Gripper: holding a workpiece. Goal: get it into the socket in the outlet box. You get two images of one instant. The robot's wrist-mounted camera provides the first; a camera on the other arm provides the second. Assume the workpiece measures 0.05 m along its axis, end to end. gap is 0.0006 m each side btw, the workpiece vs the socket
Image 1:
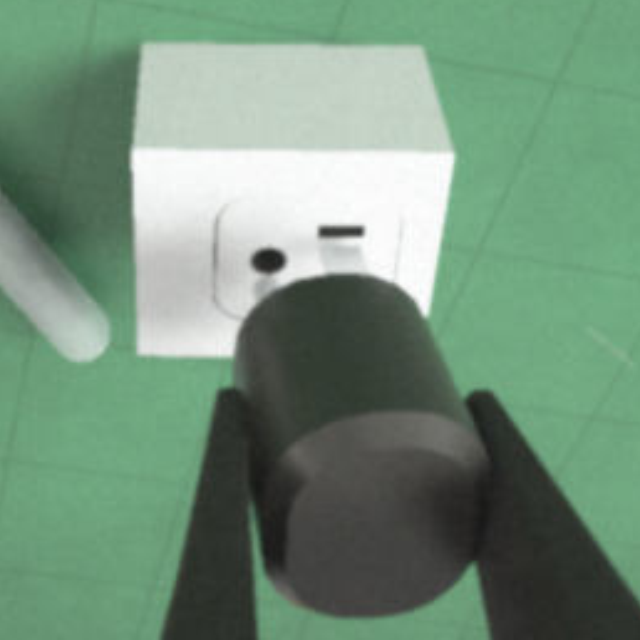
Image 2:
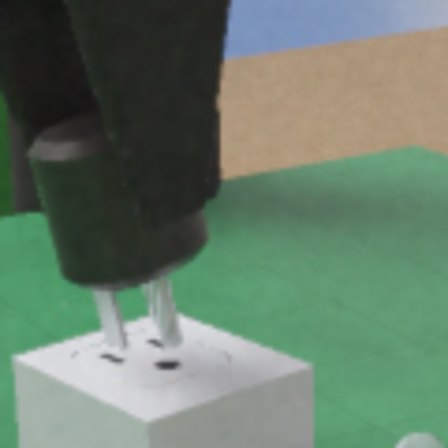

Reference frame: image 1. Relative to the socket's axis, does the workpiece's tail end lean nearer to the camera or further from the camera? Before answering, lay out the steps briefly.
If it were straight, the workpiece would be seen about 45° from end-on
It's seen about 37° from end-on
Its tail end leans 45 - 37 = 8° nearer to the camera, so its tip points further from the camera
Answer: nearer
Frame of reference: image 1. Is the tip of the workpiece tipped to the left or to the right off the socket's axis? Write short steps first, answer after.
Tip at (304, 284)
30 mm back along its center line: (345, 418)
If it were straight, that would be at (321, 446)
The difference has a component of 27.1 px to the right
At about 7.58 px/mm, that's 27.1 / 7.58 = 3.6 mm
Its tail end leans asin(3.6 / 30) = 7° that way, so its tip points to the left
Answer: left
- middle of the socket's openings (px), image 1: (305, 261)
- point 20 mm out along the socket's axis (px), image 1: (316, 359)
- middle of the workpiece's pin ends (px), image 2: (156, 340)
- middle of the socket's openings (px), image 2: (150, 357)
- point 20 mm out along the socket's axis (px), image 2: (146, 268)
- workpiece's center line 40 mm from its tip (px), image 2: (111, 164)
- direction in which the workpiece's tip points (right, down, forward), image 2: [0.26, 0.92, 0.28]
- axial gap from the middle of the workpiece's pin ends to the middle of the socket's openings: 3.6 mm
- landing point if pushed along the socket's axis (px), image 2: (156, 356)
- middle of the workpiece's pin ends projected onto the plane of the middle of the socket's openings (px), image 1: (303, 268)
